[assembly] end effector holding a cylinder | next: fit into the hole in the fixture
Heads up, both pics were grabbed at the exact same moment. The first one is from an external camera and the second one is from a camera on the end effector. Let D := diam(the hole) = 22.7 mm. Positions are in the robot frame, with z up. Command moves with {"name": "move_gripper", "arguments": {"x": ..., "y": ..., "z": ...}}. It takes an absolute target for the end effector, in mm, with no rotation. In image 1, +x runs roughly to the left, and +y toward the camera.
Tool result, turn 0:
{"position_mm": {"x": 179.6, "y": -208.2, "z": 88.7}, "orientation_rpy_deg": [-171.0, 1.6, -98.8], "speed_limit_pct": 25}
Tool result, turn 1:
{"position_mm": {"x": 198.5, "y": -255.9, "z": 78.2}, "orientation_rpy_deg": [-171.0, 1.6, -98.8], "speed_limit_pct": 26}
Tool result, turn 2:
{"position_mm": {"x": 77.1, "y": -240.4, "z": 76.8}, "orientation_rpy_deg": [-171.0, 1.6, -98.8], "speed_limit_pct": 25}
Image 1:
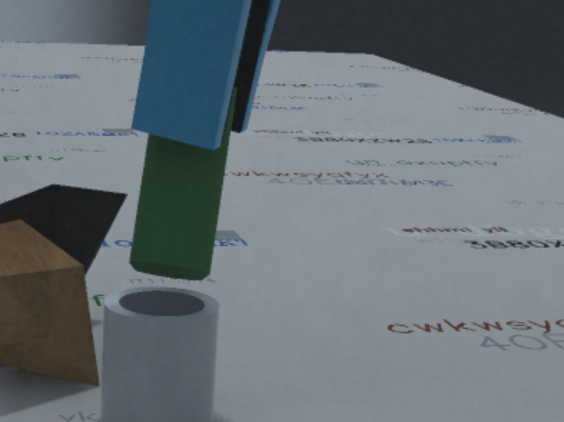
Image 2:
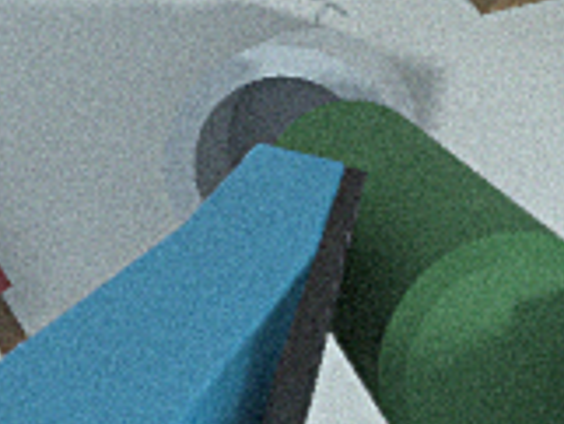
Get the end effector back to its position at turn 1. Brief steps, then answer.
Now at {"x": 77.1, "y": -240.4, "z": 76.8}
Move by {"x": 121.4, "y": -15.5, "z": 1.4}
x: 77.1 + 121.4 = 198.5
y: -240.4 - 15.5 = -255.9
z: 76.8 + 1.4 = 78.2
So: {"name": "move_gripper", "arguments": {"x": 198.5, "y": -255.9, "z": 78.2}}
